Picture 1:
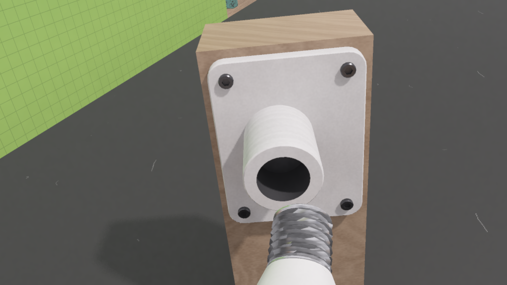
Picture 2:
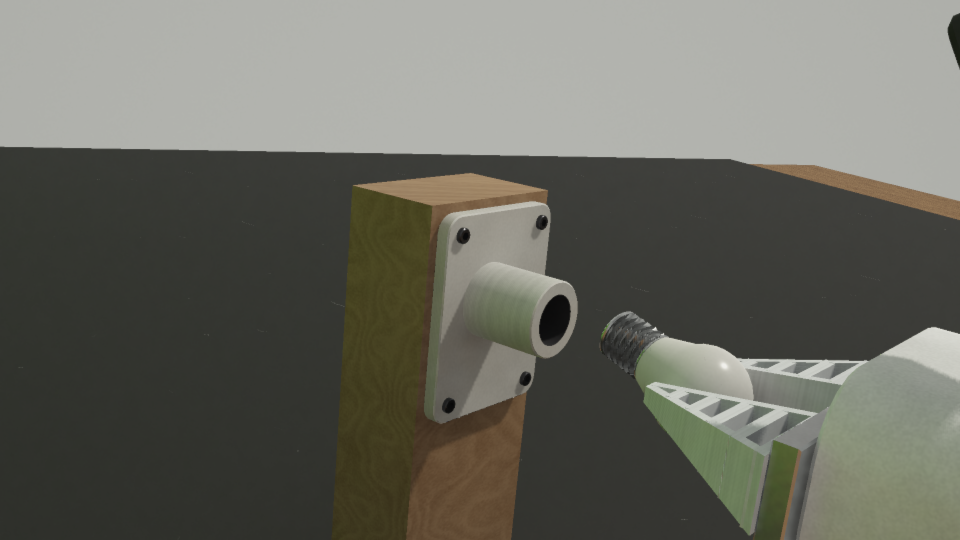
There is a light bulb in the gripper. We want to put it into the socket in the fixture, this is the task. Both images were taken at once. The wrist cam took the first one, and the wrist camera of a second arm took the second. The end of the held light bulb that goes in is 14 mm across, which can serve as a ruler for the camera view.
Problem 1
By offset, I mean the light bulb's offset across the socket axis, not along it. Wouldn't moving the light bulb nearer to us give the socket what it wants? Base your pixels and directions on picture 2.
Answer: Yes
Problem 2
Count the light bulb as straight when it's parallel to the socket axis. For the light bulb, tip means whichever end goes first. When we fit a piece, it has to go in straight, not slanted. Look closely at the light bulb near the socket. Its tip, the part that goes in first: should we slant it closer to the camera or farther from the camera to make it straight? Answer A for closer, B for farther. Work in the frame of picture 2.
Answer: A
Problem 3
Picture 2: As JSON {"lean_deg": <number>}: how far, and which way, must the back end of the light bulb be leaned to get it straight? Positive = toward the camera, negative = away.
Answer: {"lean_deg": -4}
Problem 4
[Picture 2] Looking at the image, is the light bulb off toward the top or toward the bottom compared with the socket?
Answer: It's off toward the top of the image.
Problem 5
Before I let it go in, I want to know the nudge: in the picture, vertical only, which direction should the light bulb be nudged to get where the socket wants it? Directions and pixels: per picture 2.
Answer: Down
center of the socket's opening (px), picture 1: (283,179)
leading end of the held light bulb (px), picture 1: (302,220)
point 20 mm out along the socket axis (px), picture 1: (288,230)
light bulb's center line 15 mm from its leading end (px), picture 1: (298,280)
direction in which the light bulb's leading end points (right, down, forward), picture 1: [0.14, -0.70, 0.70]
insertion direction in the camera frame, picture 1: [0.00, -0.50, 0.87]
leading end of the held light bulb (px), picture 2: (617,332)
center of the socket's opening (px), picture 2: (555,320)
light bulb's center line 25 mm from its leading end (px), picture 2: (687,384)
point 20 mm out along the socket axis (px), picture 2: (617,339)
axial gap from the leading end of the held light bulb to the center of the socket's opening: 17.8 mm
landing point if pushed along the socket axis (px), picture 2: (562,315)
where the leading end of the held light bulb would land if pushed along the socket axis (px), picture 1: (295,176)
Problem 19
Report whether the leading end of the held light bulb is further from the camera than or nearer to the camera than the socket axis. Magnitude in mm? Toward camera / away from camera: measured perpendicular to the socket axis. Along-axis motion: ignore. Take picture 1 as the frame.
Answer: nearer, 0.5 mm
